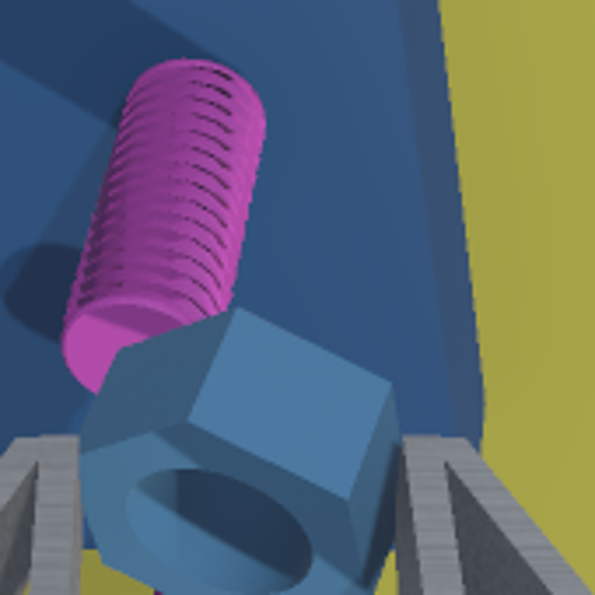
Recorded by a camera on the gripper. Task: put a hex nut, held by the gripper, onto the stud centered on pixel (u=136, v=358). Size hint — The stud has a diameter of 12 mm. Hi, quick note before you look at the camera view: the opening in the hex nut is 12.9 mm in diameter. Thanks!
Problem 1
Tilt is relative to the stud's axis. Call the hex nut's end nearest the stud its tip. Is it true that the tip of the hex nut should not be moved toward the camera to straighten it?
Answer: Yes

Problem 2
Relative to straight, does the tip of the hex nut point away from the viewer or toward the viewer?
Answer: toward

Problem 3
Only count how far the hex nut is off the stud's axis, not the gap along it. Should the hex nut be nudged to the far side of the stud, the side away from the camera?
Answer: Yes

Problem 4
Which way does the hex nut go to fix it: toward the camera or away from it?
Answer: Away from the camera, 8.5 mm.

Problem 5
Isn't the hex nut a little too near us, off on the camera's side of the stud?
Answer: Yes

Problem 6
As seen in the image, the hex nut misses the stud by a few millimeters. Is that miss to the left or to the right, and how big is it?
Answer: To the right, 9.9 mm

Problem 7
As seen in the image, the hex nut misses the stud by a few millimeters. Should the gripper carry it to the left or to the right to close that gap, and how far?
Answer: To the left, 9.9 mm

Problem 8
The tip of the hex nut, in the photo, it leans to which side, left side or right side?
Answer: right
